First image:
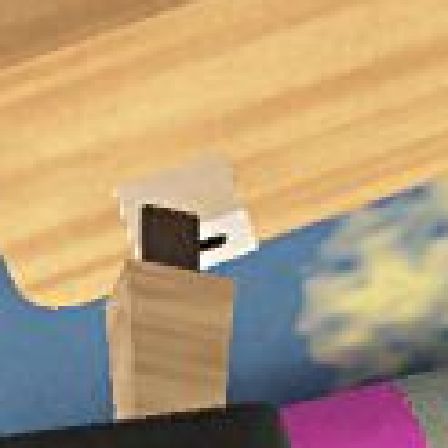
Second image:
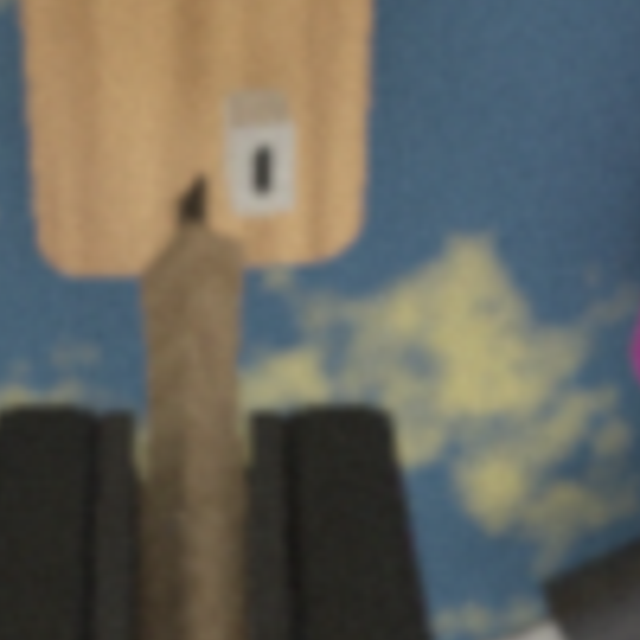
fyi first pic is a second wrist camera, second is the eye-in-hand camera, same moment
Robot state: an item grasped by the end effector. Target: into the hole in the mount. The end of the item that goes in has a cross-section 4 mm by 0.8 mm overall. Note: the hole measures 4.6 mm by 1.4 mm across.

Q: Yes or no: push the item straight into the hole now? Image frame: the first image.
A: No. Tilt the item's rear end 14° right and 6° away from the camera, pivoting on its leading end. Roll it 30° counterclockwise, as seen from its rear end. Shift the item 1 mm right and 5 mm away from the camera. Then push it straight in.
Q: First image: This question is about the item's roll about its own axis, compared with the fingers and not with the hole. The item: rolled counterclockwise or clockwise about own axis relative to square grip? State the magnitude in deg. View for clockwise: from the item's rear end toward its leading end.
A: clockwise, 30°
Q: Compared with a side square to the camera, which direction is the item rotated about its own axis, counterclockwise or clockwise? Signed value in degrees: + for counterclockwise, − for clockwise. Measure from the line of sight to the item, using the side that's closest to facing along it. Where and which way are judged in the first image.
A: -17
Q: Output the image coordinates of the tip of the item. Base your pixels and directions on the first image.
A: (170, 212)
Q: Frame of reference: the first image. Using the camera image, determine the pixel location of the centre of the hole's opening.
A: (196, 248)
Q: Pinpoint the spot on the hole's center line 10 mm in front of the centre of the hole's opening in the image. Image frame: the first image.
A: (237, 366)
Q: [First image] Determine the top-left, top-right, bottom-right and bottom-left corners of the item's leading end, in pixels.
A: (143, 202), (201, 214), (197, 222), (139, 210)
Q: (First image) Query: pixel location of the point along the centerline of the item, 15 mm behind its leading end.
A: (170, 397)
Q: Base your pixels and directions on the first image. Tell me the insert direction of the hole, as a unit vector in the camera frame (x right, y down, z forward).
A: [-0.26, -0.75, 0.61]
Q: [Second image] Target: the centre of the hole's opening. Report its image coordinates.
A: (263, 170)
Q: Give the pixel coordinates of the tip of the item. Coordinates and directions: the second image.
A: (192, 188)
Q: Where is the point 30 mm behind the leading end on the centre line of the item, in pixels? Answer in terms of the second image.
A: (192, 530)
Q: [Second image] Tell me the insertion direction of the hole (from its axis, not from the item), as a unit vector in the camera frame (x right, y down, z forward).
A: [-0.10, -0.56, 0.83]
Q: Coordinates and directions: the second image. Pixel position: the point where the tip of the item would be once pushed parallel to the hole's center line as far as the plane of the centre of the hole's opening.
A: (191, 184)
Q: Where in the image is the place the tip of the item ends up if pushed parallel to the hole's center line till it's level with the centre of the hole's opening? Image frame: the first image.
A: (167, 205)
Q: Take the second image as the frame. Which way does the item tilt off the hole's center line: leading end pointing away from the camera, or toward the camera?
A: toward
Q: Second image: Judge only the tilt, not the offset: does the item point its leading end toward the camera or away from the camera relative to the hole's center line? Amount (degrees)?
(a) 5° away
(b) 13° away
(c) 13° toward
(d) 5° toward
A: c
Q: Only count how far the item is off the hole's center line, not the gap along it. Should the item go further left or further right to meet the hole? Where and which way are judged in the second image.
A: right
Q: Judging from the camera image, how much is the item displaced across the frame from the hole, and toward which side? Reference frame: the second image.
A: 6 mm toward the left
